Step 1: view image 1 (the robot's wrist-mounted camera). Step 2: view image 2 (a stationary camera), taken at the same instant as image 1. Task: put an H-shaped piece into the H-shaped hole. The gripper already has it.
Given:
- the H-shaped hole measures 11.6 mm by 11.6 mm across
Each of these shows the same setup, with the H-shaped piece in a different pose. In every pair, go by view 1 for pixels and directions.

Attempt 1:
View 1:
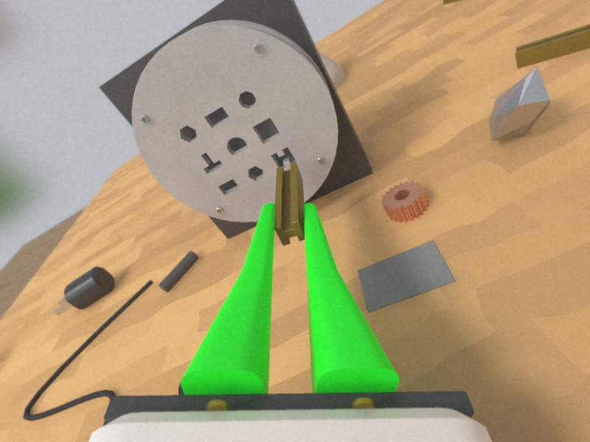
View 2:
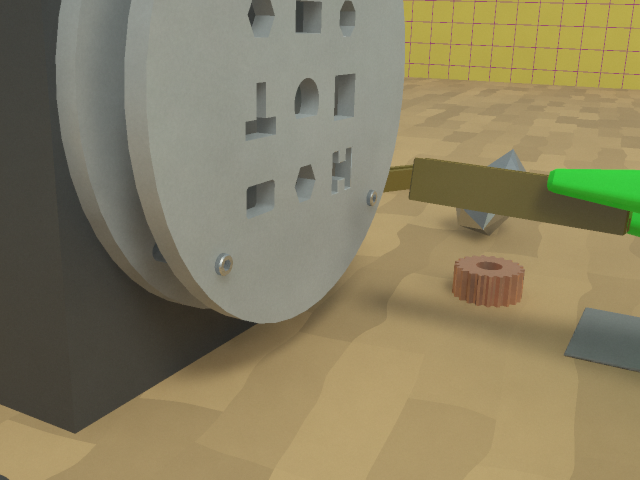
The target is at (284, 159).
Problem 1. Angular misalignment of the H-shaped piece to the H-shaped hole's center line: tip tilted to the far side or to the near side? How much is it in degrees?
1 degree to the near side
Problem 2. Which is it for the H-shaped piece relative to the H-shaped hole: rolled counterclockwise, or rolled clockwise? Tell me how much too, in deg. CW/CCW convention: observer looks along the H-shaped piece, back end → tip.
9 degrees clockwise
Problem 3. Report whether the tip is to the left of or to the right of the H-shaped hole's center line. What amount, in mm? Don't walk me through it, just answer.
3.7 mm right
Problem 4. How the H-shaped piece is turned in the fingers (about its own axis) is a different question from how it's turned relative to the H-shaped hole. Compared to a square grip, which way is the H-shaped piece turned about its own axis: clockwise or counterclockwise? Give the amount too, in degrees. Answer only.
20 degrees counterclockwise

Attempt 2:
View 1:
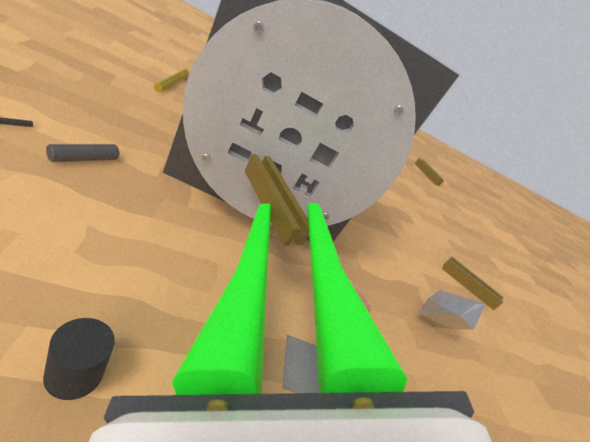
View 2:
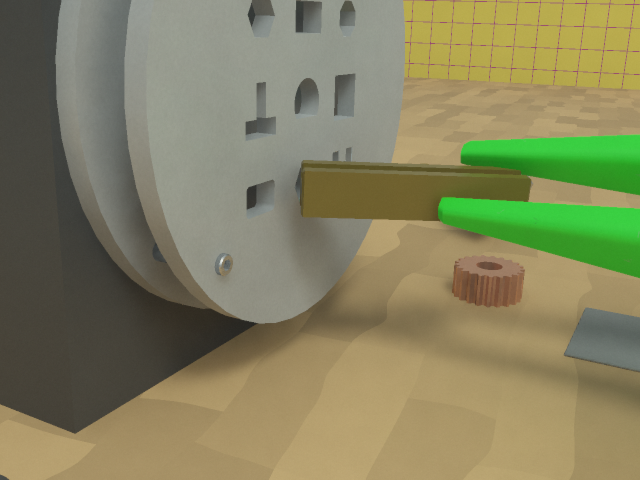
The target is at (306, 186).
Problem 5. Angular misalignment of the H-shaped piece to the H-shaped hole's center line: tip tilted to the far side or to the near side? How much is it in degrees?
11 degrees to the near side
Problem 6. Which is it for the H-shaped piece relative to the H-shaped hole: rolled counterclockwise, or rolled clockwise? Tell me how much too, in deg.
2 degrees counterclockwise
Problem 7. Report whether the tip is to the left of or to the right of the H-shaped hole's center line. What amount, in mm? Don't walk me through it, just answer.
29.4 mm left
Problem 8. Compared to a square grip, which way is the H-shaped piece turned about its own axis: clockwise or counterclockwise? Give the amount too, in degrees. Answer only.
28 degrees clockwise

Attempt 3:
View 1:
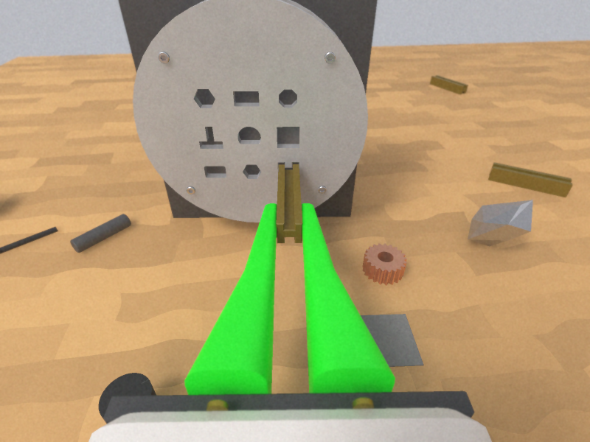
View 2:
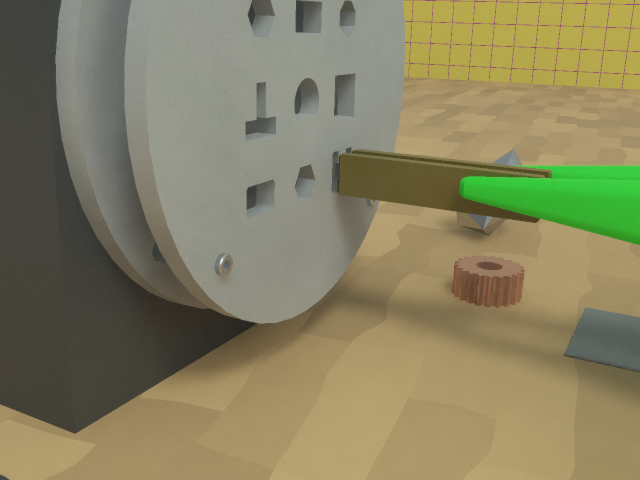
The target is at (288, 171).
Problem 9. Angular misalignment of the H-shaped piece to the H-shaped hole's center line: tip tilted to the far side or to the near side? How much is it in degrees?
0 degrees
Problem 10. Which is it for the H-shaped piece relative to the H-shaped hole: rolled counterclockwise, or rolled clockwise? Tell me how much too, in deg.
0 degrees
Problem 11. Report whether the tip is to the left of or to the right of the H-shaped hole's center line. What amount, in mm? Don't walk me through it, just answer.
0.1 mm right
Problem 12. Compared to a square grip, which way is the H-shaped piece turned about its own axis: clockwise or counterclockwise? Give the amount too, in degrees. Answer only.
0 degrees

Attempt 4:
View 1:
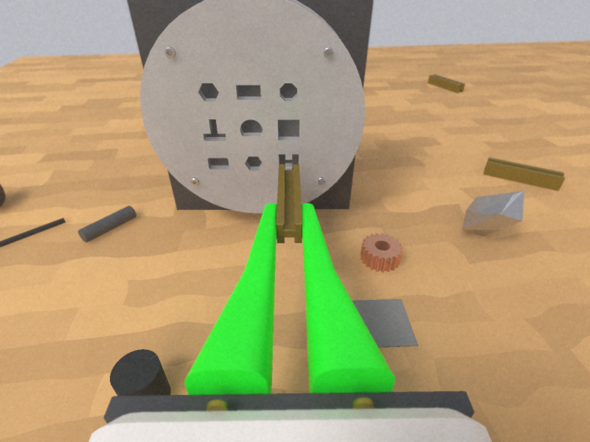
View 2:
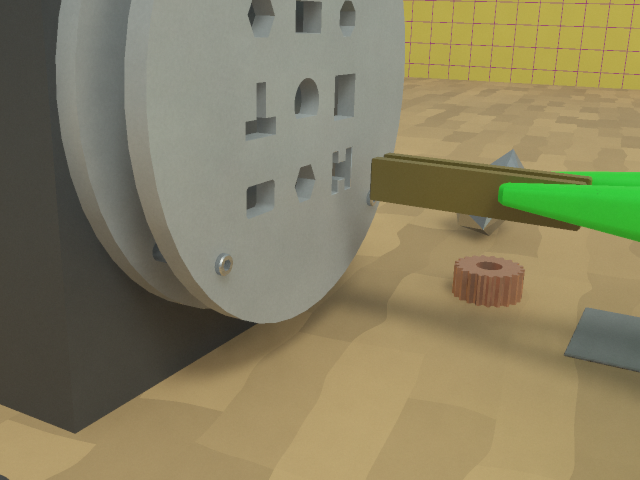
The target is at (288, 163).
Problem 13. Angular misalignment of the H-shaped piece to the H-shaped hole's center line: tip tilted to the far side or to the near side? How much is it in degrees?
0 degrees
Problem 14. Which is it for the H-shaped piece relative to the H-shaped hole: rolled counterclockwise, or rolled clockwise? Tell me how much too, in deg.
0 degrees
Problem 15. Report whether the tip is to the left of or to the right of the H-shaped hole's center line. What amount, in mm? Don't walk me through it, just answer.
0.0 mm
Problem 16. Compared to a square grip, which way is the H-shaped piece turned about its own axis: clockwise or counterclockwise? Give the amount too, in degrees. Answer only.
0 degrees

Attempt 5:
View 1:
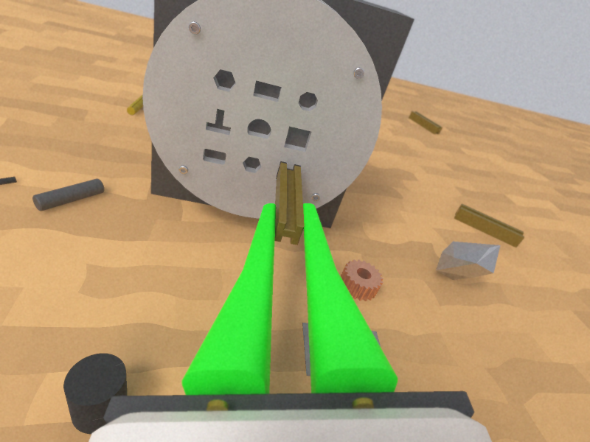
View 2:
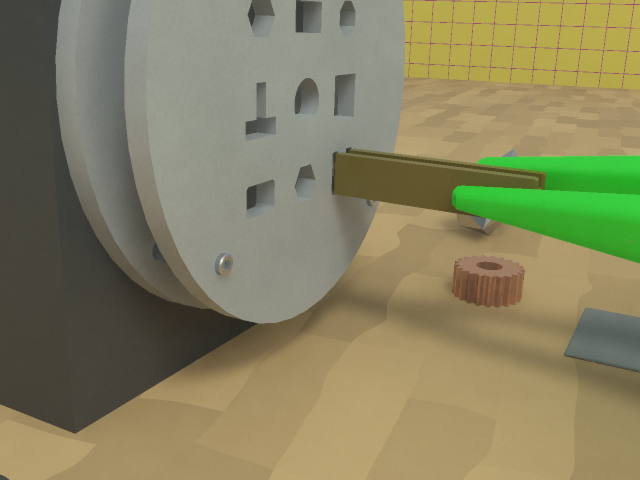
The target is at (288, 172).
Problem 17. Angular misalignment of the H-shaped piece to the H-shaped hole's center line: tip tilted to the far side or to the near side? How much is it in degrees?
0 degrees
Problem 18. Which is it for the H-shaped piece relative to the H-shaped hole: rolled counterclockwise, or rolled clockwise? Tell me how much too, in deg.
0 degrees
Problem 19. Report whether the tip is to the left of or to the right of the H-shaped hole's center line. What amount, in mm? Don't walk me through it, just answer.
0.0 mm
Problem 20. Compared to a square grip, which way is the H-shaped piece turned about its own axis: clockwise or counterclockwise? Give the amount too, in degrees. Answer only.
14 degrees clockwise

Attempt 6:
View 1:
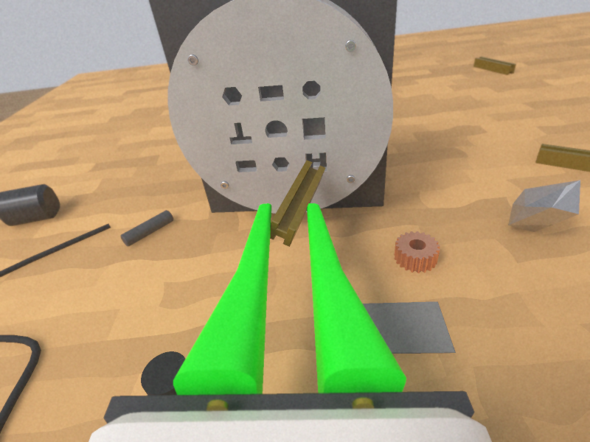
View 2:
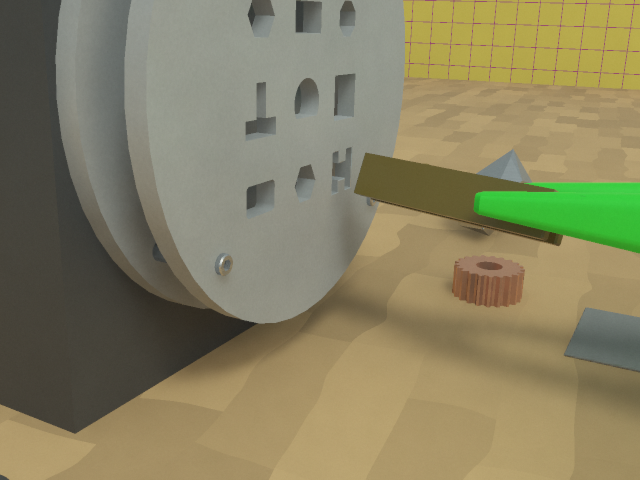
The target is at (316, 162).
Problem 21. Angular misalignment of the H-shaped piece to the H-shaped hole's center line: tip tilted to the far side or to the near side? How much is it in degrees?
2 degrees to the near side
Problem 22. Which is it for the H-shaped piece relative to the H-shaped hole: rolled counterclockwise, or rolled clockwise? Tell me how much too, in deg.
21 degrees clockwise
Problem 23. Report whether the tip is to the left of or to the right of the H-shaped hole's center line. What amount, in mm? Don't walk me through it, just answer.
1.4 mm left
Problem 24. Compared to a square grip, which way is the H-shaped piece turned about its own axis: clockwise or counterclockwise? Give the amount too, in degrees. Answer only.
15 degrees clockwise
